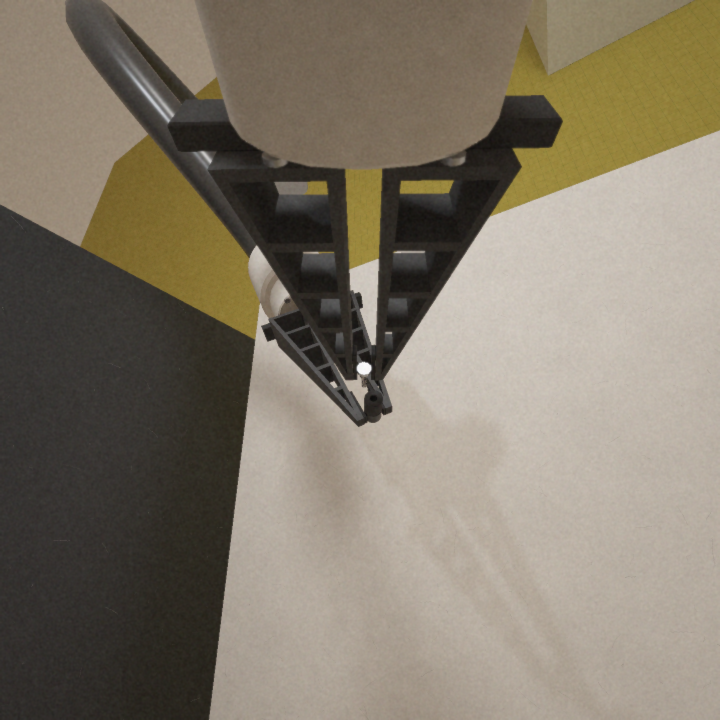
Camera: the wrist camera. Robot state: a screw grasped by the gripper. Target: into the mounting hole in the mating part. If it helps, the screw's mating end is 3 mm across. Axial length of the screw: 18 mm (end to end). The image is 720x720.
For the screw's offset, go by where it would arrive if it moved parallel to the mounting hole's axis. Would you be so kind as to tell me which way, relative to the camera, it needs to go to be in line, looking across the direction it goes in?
Toward the camera
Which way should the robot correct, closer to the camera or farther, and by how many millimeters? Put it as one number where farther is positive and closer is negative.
-6.2 mm
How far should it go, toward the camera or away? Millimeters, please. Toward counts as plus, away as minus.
+6.2 mm
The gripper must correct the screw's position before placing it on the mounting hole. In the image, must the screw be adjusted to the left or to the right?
To the right
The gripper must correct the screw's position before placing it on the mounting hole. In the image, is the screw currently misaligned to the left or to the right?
To the left
